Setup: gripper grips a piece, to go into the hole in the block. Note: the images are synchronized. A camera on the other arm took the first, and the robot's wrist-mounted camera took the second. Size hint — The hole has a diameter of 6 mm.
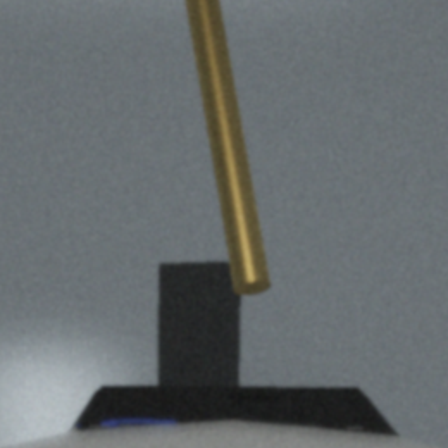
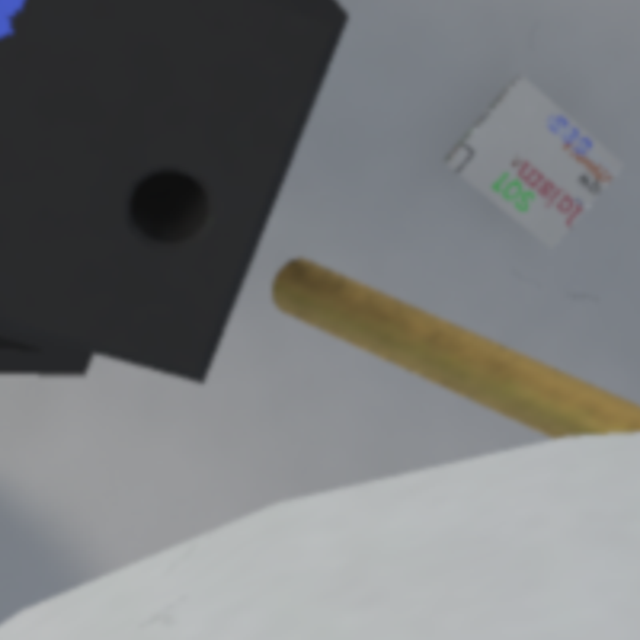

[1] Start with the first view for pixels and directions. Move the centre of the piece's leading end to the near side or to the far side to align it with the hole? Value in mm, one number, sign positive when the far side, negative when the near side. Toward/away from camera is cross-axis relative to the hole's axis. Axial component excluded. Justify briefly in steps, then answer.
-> The first view: leading end at (252, 288), hole at (255, 395)
The second view: leading end at (296, 286), hole at (170, 209)
Let g be the gap along the axis, d the offset away from the first view's camera, and s the offset to the right in the first view
s ≈ -0.5 mm
In the first view it looks 12.7 mm out along the axis: 0.99 g + 0.17 d = 12.7
In the second view it looks 6.7 mm across the axis (right is positive): 0.77 d - 0.64 s = 6.7
Solving: g = 11.4 mm, d = 8.3 mm
So: -8.3

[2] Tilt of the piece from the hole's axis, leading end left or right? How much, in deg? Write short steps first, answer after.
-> Leading end at (252, 288)
30 mm back along its center line: (214, 67)
If it were straight, that would be at (256, 22)
The difference has a component of 44.1 px left
At about 8.37 px/mm, that's 44.1 / 8.37 = 5.3 mm
Its tail end leans asin(5.3 / 30) = 10° that way, so its leading end points right
So: right, 10°

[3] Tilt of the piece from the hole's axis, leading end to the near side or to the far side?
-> near side

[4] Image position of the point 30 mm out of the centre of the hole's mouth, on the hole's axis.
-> (259, 121)

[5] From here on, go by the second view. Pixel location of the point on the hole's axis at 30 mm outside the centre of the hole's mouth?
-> (220, 344)

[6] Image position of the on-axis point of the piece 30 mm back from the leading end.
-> (569, 410)

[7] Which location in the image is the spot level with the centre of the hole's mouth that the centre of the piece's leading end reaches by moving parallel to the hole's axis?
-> (273, 238)

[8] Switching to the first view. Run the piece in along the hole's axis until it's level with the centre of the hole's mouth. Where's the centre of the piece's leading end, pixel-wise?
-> (251, 383)

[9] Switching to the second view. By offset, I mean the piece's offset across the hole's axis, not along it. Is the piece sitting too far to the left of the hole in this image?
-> No

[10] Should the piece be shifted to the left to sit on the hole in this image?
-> Yes
